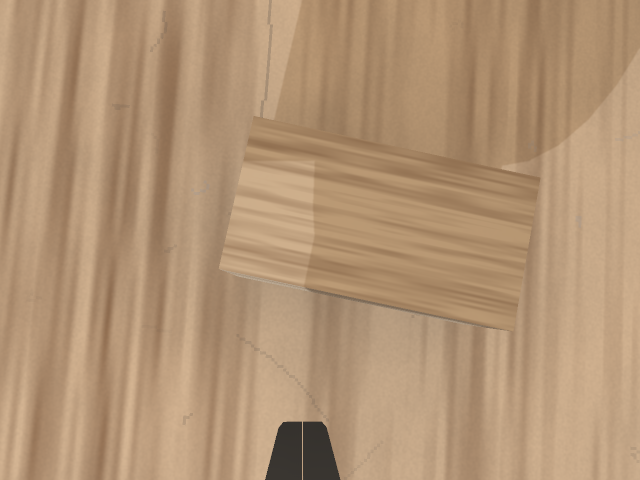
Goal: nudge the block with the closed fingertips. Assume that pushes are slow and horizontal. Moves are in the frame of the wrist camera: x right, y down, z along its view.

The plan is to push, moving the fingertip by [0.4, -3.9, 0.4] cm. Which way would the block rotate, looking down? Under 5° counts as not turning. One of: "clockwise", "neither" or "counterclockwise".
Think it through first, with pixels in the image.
The push goes from [302, 426] to [324, 225].
In the image, it goes mostly up.
The center of mass is at [371, 233].
The push's line passes left of the center of mass.
Pushing up, left of the center of mass, turns it clockwise.
Answer: clockwise
